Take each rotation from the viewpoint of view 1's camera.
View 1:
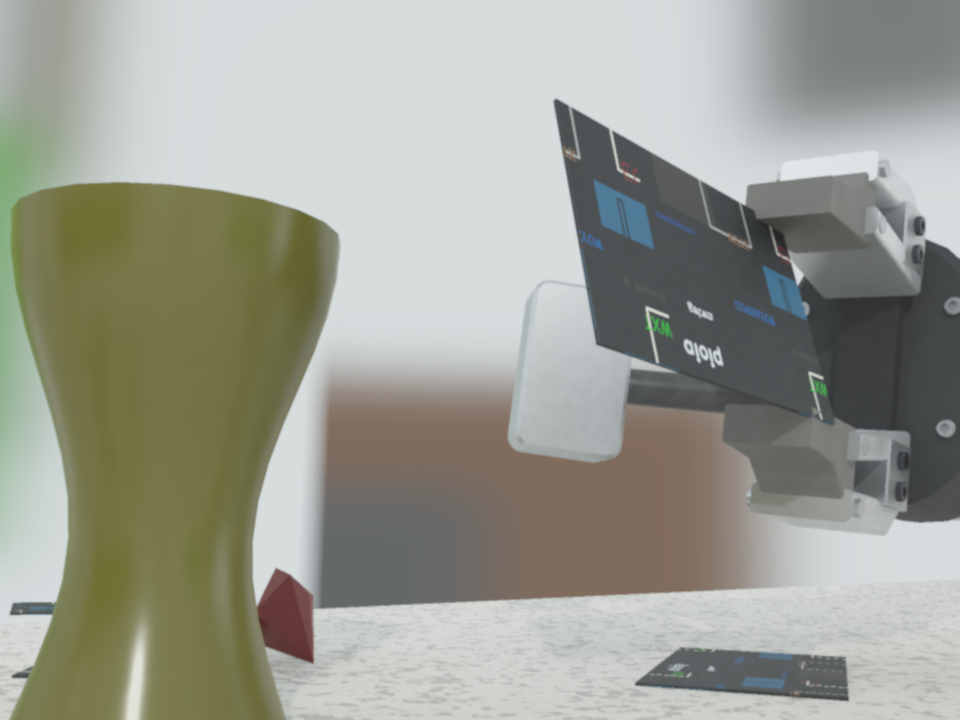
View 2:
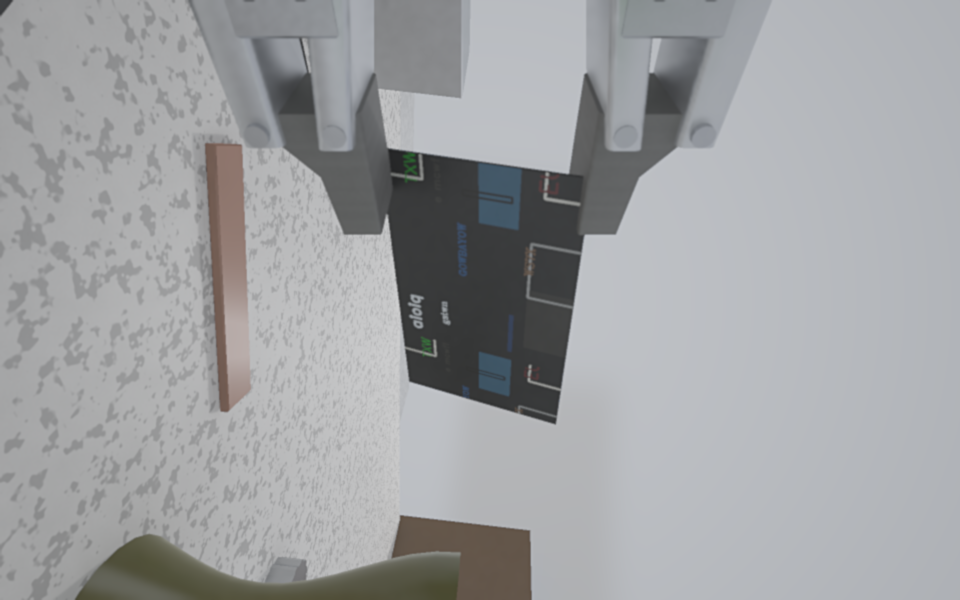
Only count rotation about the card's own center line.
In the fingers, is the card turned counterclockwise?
Yes
